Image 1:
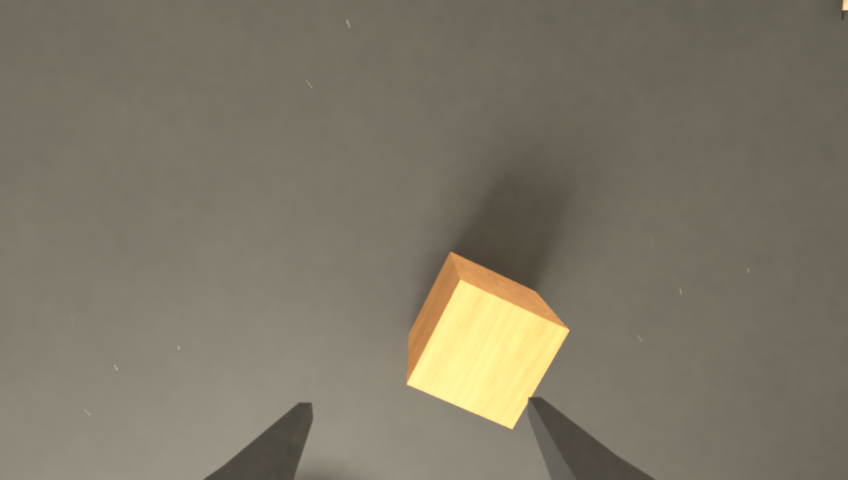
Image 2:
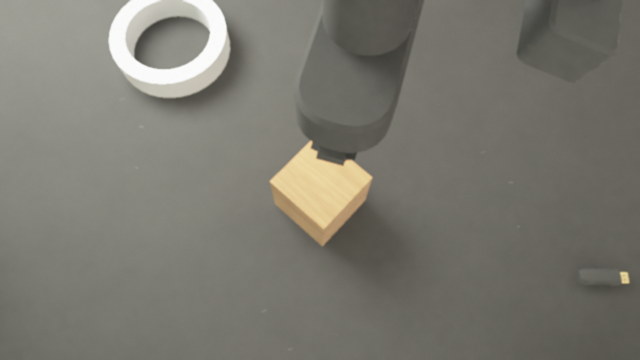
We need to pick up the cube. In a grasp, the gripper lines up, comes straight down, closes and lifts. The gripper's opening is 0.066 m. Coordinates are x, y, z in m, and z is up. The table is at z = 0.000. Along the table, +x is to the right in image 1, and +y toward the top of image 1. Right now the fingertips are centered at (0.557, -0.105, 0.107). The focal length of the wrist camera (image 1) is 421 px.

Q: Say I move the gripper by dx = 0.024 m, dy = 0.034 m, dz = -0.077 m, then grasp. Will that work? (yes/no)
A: no

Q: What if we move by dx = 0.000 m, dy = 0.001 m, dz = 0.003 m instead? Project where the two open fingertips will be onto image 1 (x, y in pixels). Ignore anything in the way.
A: (310, 411) and (529, 406)

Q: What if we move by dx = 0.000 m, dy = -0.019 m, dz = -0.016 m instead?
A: (326, 433) and (513, 428)
